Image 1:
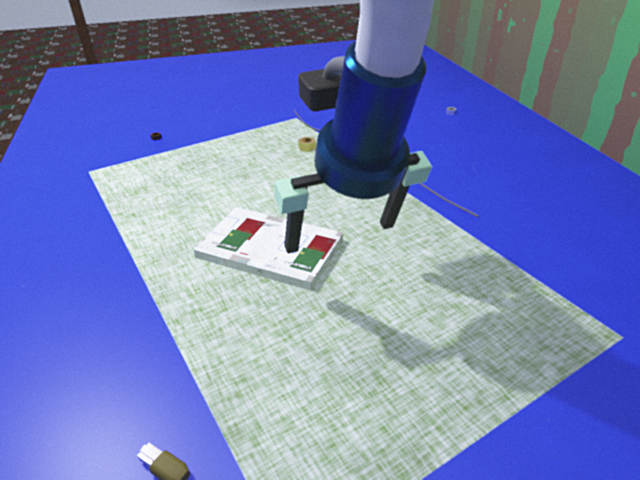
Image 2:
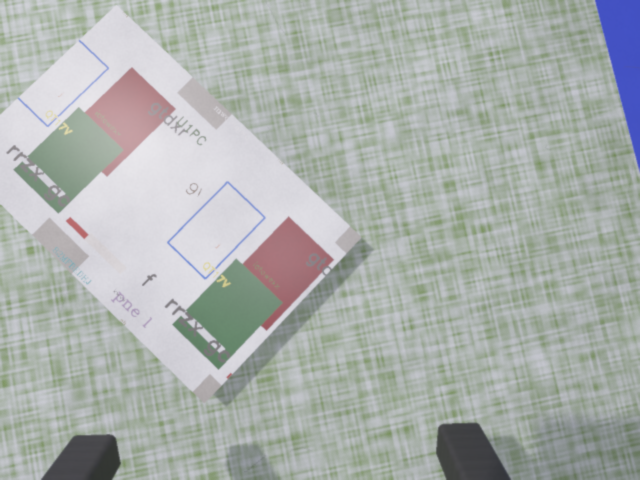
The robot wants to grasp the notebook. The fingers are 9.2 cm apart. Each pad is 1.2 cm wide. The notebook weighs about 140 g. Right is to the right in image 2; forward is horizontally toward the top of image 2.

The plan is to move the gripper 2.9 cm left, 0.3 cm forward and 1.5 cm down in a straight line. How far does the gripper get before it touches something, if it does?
All the way
